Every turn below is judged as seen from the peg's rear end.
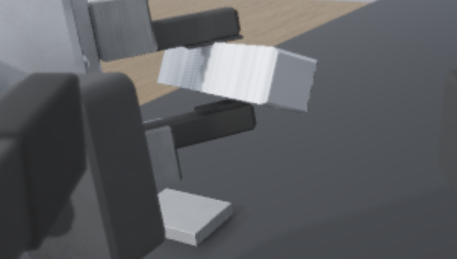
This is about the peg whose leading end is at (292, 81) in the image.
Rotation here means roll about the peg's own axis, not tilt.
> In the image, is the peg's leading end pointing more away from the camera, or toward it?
Toward

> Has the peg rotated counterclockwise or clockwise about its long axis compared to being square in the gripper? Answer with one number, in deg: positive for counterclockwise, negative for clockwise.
26

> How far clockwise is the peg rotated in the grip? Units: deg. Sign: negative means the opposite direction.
-26
